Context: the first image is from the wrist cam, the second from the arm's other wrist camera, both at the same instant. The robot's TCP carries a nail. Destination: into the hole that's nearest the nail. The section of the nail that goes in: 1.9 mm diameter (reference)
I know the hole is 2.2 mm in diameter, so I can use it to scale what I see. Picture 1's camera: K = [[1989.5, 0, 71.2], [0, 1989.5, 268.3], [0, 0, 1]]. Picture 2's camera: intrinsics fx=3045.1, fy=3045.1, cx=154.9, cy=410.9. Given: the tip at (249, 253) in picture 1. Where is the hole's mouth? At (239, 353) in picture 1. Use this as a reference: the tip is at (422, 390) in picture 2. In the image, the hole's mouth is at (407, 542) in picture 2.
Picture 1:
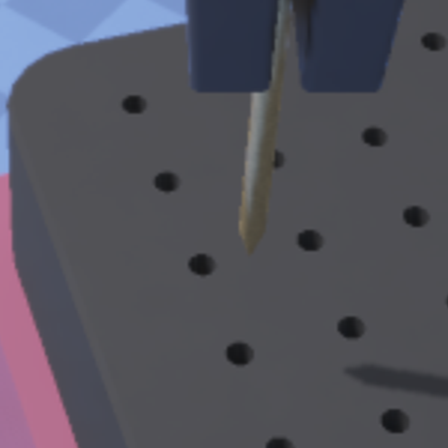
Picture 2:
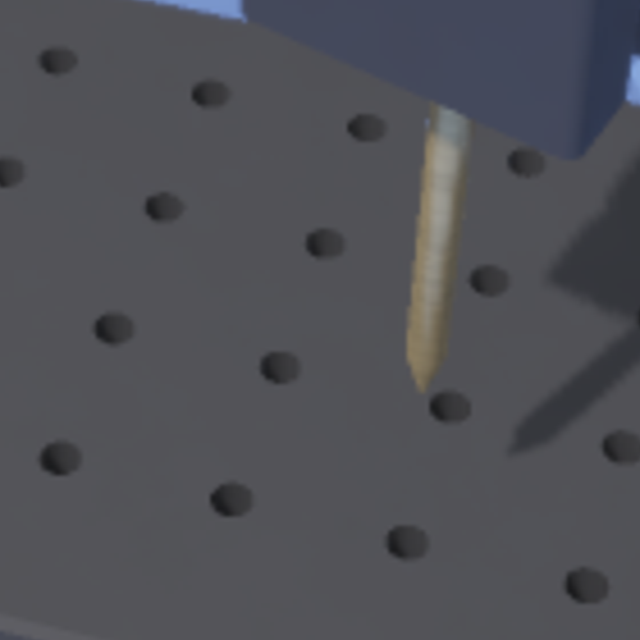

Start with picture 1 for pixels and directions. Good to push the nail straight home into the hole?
Yes. It's lined up and straight, so slide it straight in.
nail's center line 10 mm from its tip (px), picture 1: (260, 158)
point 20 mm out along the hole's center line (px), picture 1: (259, 176)
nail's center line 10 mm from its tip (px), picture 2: (438, 244)
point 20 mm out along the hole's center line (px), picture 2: (437, 270)
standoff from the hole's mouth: 11.7 mm
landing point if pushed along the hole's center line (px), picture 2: (405, 542)
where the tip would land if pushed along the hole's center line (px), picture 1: (238, 353)
